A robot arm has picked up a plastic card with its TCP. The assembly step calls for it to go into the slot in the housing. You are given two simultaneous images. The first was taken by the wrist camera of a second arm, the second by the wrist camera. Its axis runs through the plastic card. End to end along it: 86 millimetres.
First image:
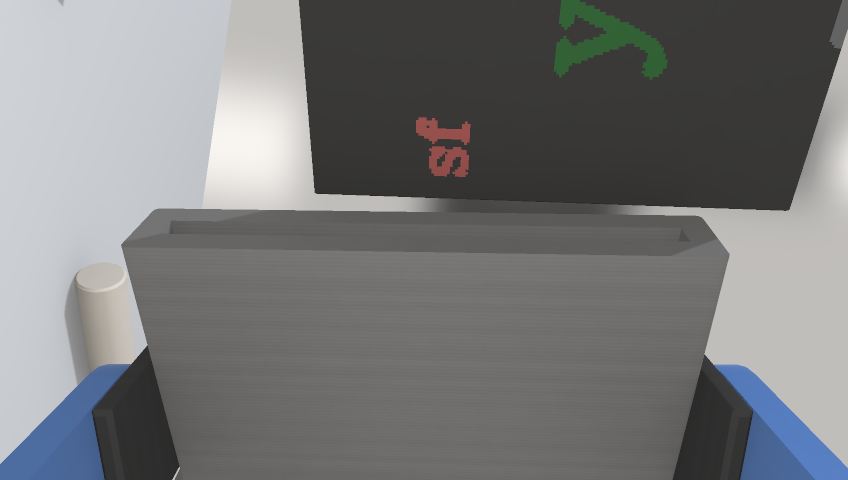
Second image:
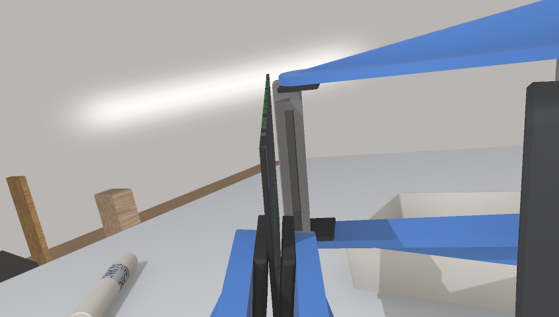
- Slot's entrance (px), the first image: [420, 230]
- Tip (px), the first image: [546, 201]
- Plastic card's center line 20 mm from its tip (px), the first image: [566, 21]
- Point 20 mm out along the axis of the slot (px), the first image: [418, 40]
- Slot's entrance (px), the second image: [294, 184]
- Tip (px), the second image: [273, 150]
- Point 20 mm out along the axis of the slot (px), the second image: [297, 208]
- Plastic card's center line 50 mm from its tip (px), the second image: [273, 210]
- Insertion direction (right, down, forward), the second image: [0.00, -0.33, 0.94]
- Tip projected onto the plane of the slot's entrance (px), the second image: [273, 149]
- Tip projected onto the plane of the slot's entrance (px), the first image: [546, 205]

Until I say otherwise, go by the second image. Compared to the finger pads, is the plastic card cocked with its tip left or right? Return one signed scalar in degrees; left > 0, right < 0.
+1.3

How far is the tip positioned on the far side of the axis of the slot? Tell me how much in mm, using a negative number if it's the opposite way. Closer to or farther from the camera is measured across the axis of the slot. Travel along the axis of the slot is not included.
-13.9

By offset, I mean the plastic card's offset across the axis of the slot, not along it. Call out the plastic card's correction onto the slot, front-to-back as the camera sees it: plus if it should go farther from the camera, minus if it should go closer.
+13.9 mm

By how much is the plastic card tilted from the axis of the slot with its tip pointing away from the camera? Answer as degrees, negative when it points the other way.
+1.0

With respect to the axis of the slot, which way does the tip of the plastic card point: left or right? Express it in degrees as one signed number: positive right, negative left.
-0.9

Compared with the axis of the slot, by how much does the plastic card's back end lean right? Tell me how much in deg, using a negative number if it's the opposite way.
+0.9

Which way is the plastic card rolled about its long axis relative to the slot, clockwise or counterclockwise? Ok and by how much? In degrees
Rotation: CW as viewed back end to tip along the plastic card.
Clockwise, 1.2°

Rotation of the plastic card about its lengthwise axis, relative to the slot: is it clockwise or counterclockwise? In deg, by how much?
Clockwise, 1.2°

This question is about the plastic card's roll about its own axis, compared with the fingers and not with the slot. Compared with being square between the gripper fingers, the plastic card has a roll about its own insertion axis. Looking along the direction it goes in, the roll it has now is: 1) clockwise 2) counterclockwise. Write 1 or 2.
2

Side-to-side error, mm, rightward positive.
-7.4 mm

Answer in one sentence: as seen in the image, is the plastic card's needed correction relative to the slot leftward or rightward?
Its needed correction is rightward.
